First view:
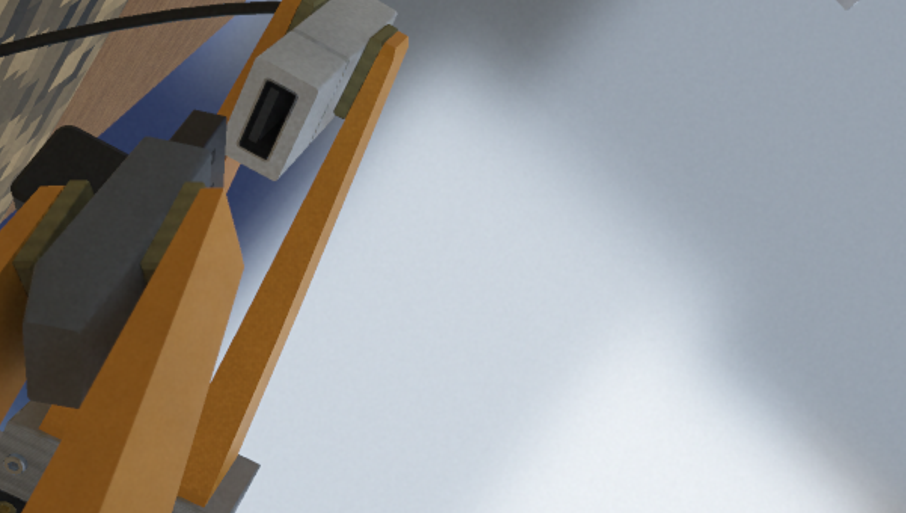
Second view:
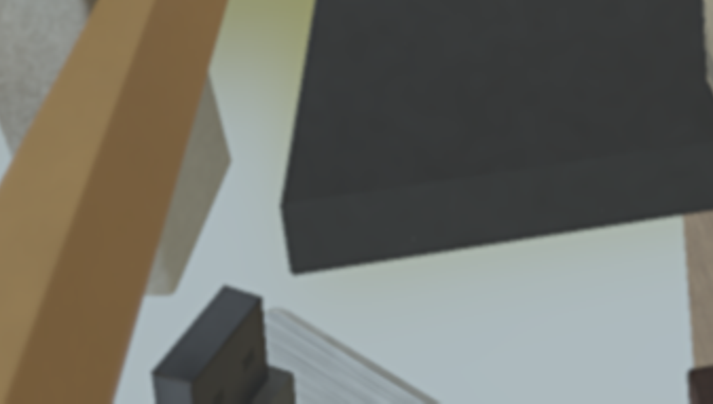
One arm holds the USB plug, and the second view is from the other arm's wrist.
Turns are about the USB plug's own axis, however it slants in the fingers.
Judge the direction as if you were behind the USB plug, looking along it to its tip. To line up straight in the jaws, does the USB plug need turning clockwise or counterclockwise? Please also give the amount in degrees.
Counterclockwise, 13°
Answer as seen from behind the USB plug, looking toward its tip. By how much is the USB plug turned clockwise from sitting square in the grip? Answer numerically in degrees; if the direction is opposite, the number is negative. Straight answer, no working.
13
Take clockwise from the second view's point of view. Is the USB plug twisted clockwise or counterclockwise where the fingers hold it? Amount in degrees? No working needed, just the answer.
Counterclockwise, 13°
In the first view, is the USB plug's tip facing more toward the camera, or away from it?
Away
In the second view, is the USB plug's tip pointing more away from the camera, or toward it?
Toward
